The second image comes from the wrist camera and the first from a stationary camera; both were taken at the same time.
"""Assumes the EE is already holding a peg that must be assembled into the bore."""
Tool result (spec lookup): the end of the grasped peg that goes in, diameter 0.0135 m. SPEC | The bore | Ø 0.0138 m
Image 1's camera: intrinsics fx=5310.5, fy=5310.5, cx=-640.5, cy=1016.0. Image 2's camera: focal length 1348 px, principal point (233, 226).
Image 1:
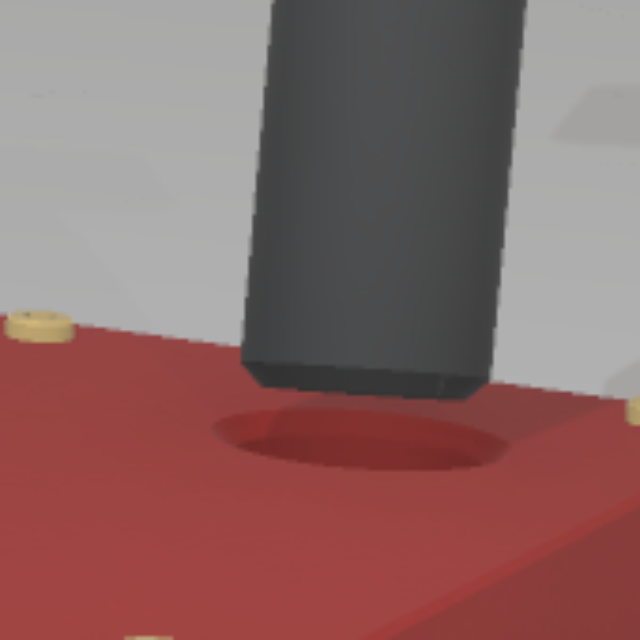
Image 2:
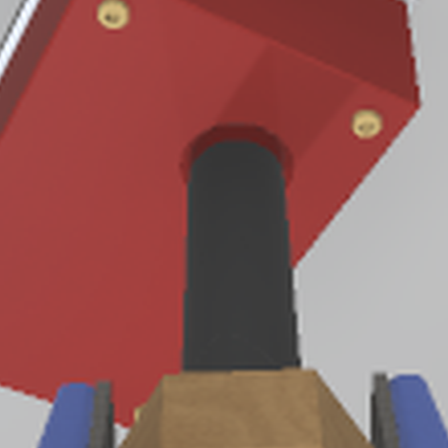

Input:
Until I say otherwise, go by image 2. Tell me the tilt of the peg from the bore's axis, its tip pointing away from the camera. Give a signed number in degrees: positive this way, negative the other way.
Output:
+12
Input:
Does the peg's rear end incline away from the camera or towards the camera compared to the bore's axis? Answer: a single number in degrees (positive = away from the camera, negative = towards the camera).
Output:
-12
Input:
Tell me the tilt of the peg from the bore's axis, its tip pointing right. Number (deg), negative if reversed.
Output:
-1
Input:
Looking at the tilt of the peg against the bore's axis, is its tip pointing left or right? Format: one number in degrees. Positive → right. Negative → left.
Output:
-1
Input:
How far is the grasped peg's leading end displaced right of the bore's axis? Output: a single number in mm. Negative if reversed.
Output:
-0.1
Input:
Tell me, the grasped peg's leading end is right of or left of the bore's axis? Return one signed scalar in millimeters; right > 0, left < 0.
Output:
-0.1
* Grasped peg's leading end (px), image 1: (362, 393)
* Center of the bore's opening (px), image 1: (360, 439)
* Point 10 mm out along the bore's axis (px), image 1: (377, 256)
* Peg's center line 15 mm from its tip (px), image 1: (388, 115)
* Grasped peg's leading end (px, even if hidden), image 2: (236, 178)
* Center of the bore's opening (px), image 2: (237, 167)
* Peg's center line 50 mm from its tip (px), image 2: (242, 399)
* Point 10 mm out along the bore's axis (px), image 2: (236, 214)
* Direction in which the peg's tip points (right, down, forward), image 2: [-0.01, -0.51, 0.86]
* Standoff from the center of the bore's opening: 2.5 mm
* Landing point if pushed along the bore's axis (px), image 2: (236, 166)
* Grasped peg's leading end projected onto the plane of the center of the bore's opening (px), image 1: (358, 438)
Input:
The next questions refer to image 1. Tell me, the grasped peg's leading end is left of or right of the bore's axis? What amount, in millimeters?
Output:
Left, 0.1 mm
